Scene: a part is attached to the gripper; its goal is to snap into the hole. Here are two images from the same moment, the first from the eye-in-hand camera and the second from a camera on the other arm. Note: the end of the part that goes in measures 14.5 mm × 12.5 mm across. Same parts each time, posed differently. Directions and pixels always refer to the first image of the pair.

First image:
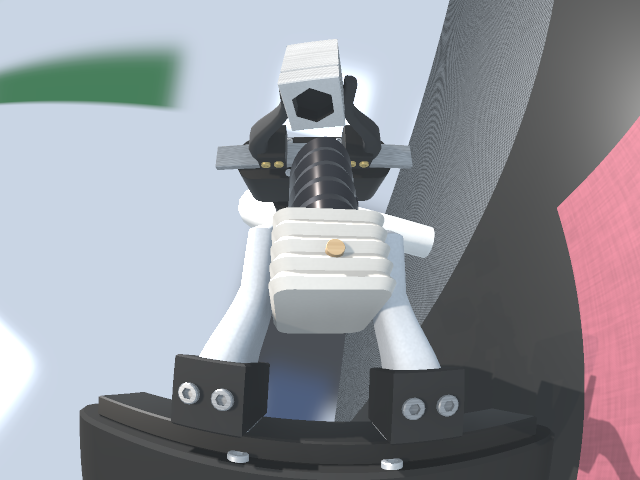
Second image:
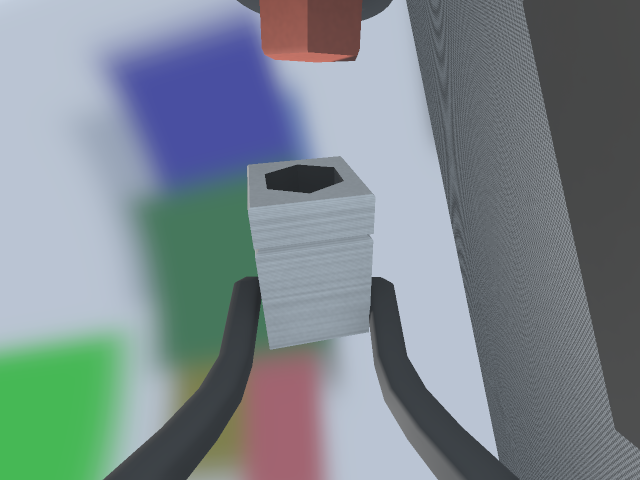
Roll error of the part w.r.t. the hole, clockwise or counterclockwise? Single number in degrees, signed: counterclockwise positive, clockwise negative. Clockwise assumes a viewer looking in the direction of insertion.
-15
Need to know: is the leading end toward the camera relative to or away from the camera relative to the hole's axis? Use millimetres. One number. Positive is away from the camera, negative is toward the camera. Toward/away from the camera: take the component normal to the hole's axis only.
11
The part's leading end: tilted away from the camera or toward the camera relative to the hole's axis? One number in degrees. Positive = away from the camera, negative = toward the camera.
7

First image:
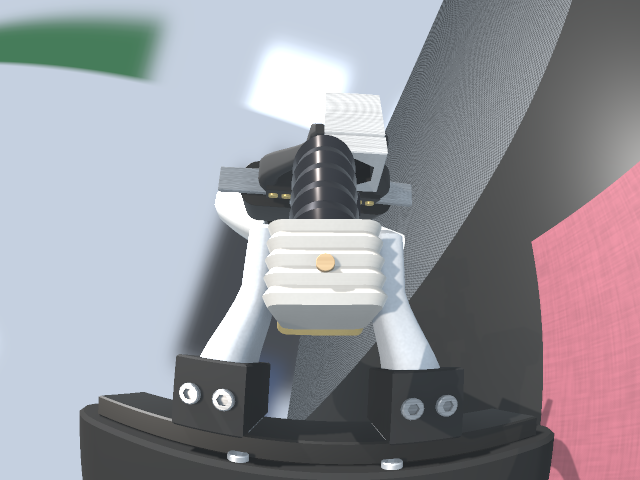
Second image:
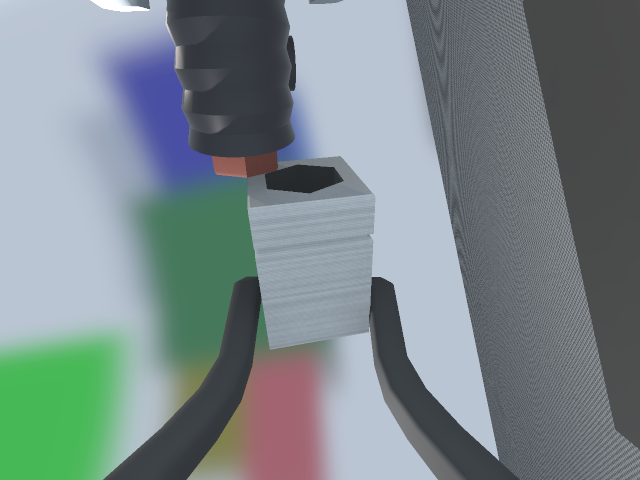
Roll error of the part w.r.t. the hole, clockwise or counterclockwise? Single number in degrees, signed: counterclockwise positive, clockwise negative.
0
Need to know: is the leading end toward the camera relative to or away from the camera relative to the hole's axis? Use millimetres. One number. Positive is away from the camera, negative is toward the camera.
-8
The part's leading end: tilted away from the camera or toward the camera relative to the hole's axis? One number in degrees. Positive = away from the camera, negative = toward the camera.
2

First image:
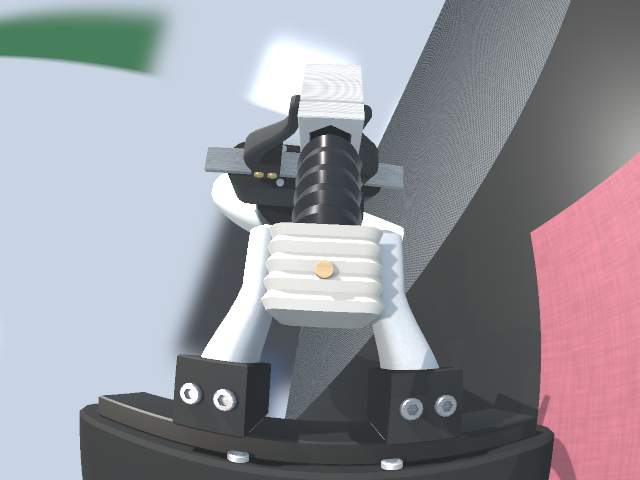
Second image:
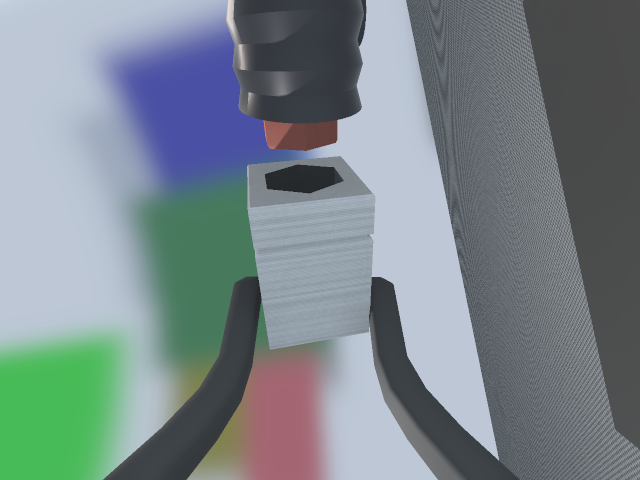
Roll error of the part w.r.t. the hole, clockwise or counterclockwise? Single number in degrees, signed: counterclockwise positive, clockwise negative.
0
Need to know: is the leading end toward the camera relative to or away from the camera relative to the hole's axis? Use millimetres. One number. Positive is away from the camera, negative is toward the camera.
0
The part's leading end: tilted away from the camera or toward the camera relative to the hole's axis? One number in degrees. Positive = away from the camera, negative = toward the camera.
0

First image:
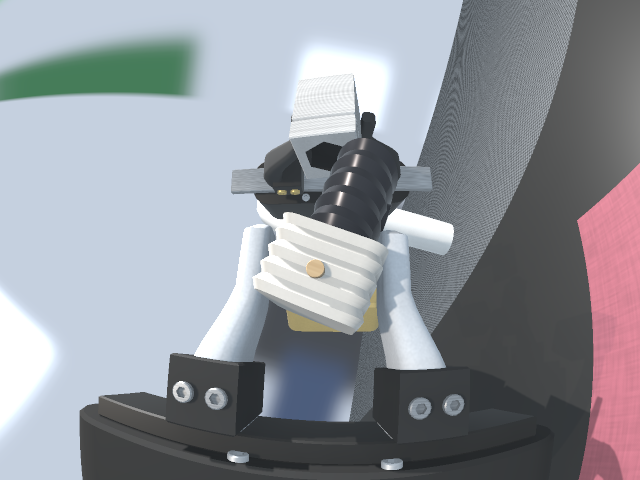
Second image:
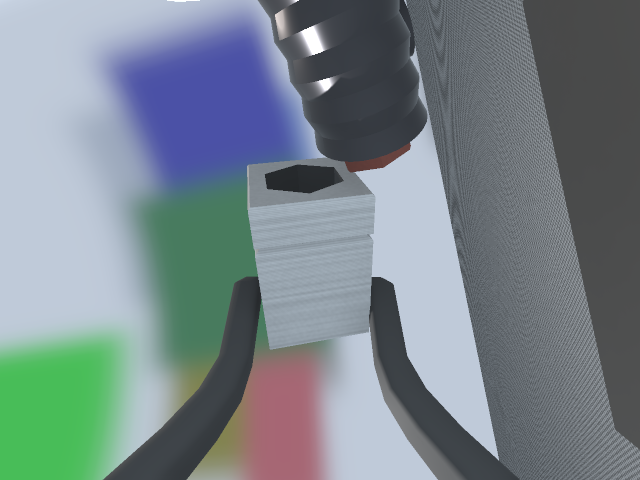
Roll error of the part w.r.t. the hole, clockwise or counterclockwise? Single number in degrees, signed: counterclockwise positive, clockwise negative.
-8
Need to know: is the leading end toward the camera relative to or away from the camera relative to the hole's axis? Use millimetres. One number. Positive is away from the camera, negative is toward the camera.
-2
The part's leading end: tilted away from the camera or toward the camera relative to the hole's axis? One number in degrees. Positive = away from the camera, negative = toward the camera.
-2

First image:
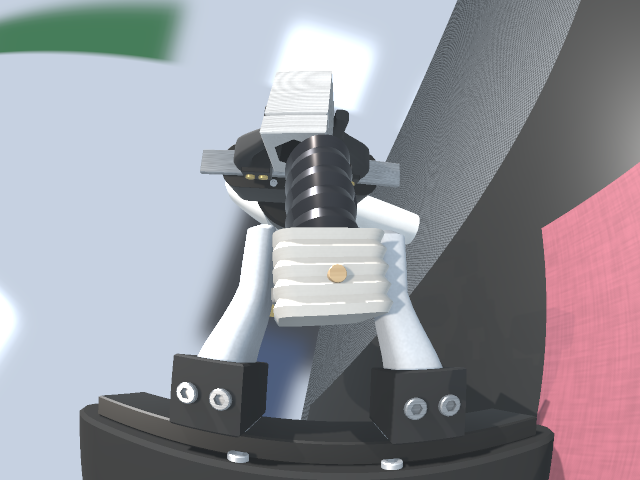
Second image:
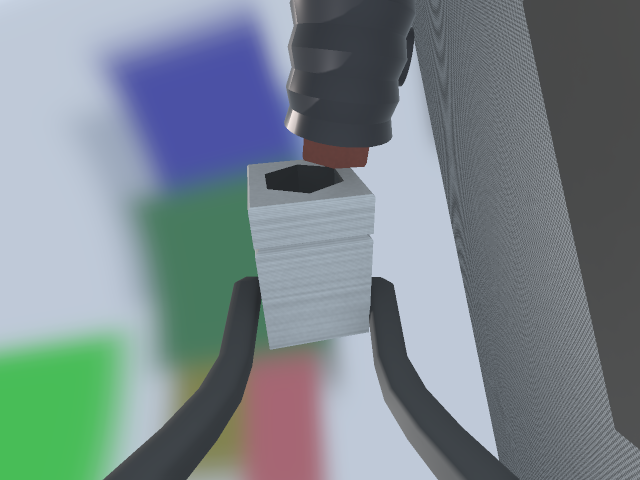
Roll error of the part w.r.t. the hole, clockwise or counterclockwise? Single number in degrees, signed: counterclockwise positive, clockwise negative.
-12
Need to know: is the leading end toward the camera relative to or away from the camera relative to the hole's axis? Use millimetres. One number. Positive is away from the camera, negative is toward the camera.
-4
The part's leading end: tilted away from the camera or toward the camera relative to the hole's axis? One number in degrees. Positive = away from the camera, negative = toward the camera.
2

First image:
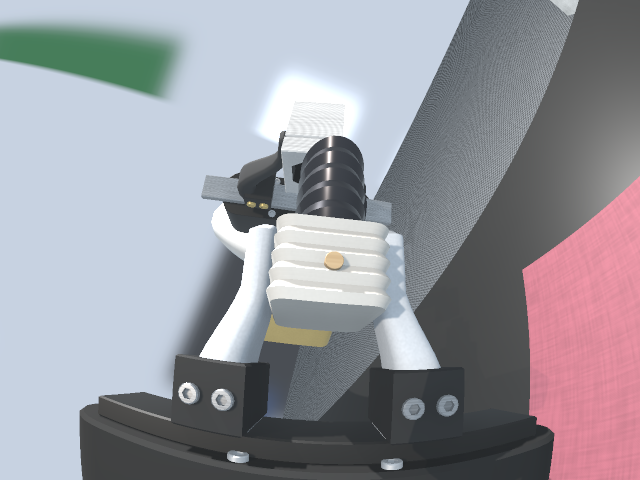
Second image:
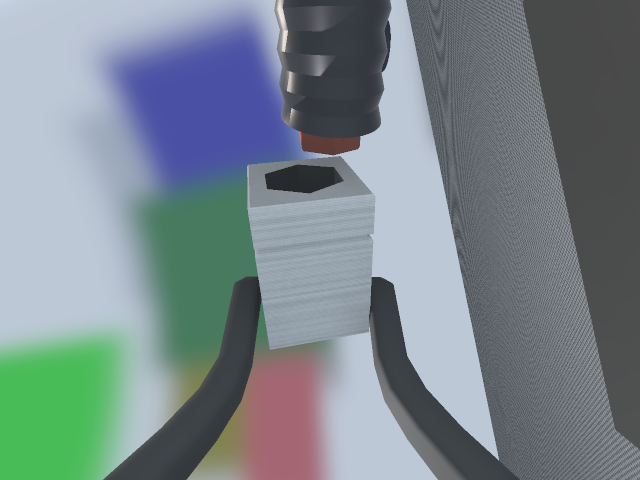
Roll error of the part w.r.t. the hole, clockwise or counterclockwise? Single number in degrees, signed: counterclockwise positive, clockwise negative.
-5
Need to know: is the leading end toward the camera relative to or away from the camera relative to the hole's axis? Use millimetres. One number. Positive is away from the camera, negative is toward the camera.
-12
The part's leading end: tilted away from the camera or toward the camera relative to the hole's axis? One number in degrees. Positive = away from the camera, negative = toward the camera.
-2
